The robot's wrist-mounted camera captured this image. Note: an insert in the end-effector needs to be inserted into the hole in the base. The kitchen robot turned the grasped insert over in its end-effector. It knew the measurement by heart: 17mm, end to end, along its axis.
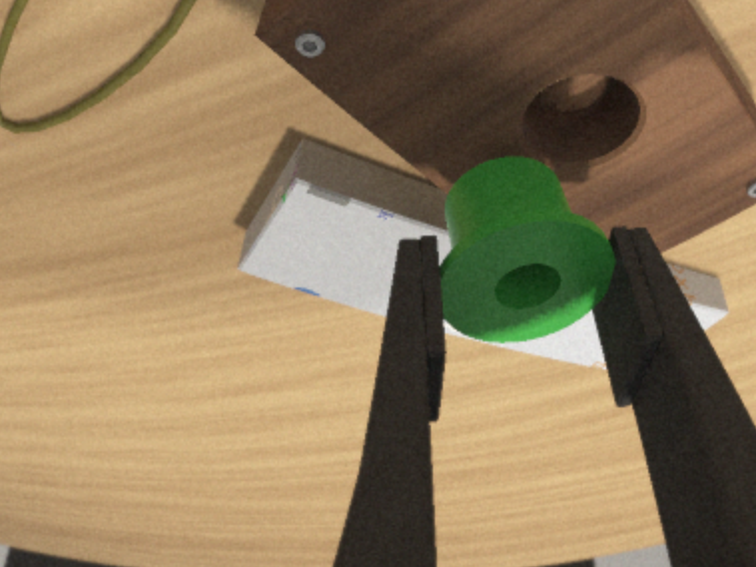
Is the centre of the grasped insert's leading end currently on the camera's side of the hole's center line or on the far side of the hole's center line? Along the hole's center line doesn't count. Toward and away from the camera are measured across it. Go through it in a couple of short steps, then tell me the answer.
Leading end at (503, 203), hole at (582, 124)
Gap along the axis ≈ 7.7 mm
Pushed straight in, it lands at (500, 165)
Its miss has a component of 26.4 px away from the camera
Scale that way ≈ 4.53 px/mm
Offset = 26.4 / 4.53 = 5.8 mm
=> Far side

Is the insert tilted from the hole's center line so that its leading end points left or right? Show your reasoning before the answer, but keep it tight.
Leading end at (503, 203)
10 mm back along its center line: (517, 250)
If it were straight, that would be at (508, 258)
The difference has a component of 10.4 px right
At about 7.28 px/mm, that's 10.4 / 7.28 = 1.4 mm
Its back end leans asin(1.4 / 10) = 8° that way, so its leading end points left
=> Left

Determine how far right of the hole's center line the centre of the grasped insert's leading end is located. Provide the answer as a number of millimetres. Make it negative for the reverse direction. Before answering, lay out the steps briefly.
Leading end at (503, 203), hole at (582, 124)
Gap along the axis ≈ 7.7 mm
Pushed straight in, it lands at (500, 165)
Its miss has a component of 87.8 px left
Scale that way ≈ 6.58 px/mm
Offset = 87.8 / 6.58 = 13.3 mm
=> -13.3

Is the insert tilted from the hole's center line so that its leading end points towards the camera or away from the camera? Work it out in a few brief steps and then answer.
If it were straight, the insert would be seen about 51° from end-on
It's seen about 43° from end-on
Its back end leans 51 - 43 = 8° towards the camera, so its leading end points away from the camera
=> Away
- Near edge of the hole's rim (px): (577, 79)
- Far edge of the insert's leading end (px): (512, 243)
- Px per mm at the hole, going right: 6.7
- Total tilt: 11 deg
